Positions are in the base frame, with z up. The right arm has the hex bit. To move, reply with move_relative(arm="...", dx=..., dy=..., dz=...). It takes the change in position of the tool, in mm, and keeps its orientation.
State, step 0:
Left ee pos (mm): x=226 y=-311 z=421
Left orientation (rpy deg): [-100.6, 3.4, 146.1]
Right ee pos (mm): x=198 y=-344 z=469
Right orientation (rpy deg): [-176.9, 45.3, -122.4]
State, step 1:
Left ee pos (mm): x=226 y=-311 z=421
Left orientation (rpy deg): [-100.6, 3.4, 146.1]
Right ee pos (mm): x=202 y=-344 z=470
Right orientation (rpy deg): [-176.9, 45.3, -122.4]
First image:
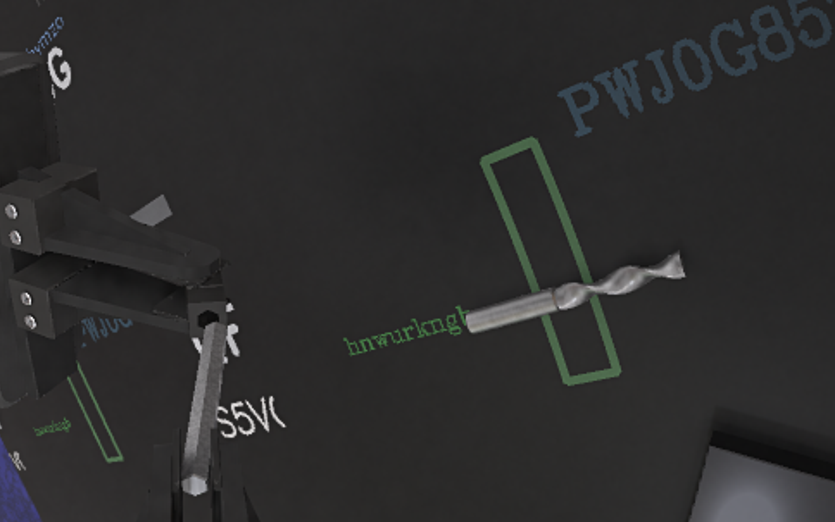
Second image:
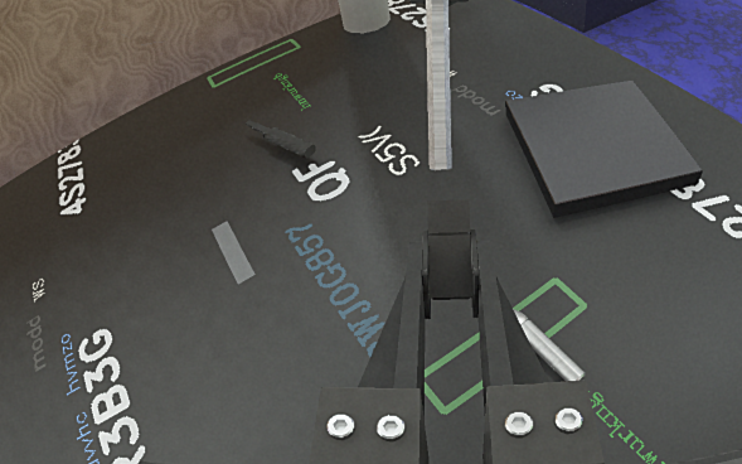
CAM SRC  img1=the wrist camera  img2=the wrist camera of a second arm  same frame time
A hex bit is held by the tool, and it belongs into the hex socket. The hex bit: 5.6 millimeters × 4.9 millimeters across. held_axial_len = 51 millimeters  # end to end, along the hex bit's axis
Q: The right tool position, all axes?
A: x=202 y=-344 z=470
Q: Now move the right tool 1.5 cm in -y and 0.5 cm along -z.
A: move_relative(arm="right", dx=0, dy=-15, dz=-5)
